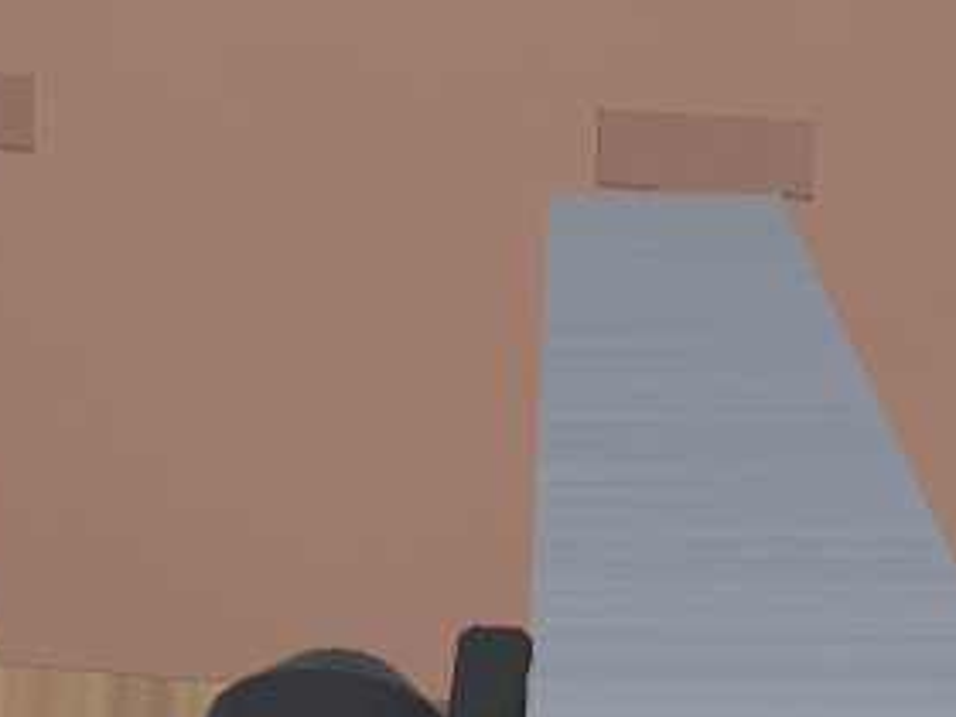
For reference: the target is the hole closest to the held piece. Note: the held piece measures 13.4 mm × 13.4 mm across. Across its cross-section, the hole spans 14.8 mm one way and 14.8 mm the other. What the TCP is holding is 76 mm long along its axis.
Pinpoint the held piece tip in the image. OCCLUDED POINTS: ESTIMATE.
(662, 304)
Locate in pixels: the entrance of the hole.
(702, 220)
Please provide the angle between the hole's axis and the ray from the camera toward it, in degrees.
17.1°
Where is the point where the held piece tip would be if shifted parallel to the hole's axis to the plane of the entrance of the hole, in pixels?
(682, 197)
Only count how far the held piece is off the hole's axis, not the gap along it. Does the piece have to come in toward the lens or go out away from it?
out
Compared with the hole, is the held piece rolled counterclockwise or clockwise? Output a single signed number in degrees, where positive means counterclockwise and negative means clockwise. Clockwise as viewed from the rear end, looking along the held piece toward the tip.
2.0
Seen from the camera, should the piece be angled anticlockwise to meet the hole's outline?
No
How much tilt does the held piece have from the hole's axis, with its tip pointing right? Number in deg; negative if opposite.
-5.4
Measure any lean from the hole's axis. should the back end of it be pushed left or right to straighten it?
left
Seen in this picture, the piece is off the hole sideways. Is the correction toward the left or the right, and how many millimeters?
Toward the right, 1.6 mm
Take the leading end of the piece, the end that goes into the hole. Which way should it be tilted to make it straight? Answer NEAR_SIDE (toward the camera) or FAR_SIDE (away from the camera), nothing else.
NEAR_SIDE
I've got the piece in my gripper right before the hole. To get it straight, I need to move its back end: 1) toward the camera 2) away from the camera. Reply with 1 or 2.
2
